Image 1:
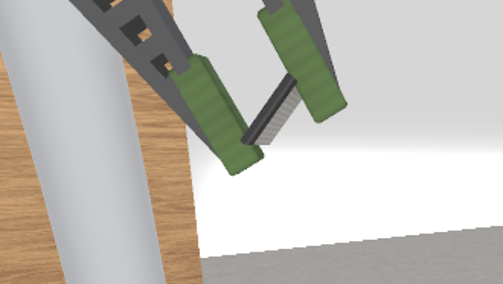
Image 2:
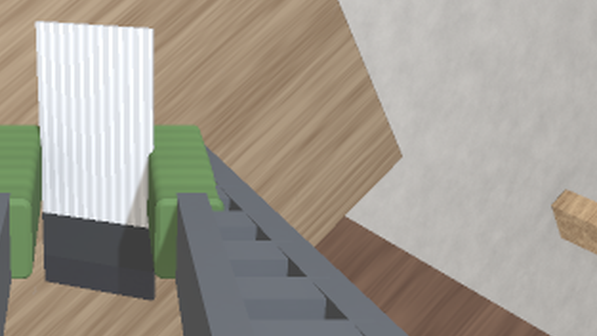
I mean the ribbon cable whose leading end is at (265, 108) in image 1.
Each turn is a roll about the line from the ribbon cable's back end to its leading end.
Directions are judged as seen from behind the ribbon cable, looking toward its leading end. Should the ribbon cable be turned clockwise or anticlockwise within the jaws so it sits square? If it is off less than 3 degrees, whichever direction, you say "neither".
anticlockwise
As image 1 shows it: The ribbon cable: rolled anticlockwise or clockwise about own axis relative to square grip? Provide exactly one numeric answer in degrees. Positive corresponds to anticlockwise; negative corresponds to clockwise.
21
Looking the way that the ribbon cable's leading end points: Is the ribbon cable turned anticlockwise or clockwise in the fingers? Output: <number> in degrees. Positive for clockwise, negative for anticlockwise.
21
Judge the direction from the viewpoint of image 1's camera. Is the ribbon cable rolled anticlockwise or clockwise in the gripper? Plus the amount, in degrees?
anticlockwise, 21 degrees
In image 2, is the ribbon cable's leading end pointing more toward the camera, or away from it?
away
